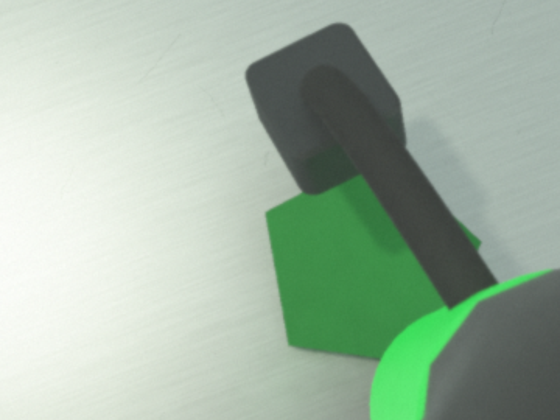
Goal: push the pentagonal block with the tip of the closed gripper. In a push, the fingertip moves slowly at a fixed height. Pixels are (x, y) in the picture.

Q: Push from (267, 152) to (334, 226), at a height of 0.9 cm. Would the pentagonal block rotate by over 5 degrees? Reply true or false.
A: false
